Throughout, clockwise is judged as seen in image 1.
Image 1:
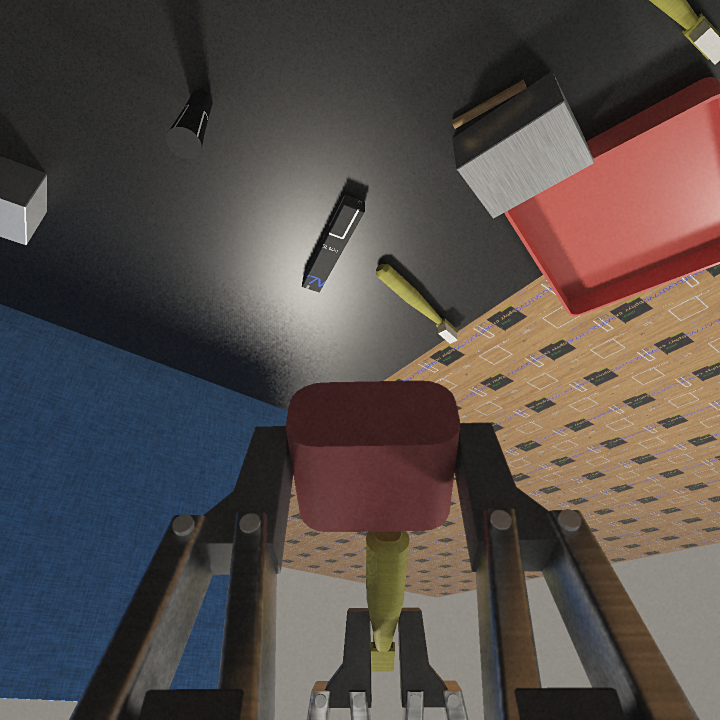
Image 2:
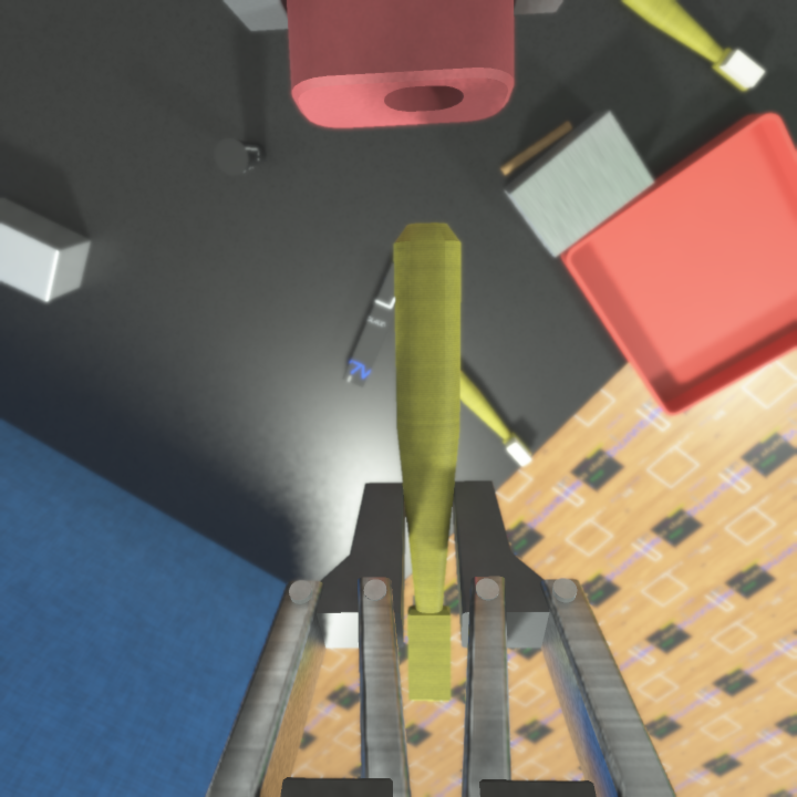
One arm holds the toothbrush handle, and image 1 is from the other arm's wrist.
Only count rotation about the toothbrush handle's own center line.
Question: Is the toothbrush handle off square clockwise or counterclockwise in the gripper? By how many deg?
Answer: 0°
